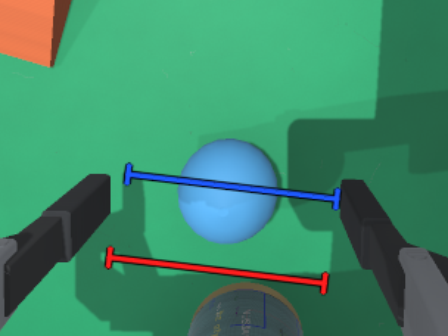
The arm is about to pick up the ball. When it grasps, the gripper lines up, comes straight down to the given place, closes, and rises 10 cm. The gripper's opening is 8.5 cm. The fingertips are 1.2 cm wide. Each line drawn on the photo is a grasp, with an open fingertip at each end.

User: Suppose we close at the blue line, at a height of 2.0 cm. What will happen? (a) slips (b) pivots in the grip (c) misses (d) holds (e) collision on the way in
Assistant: d
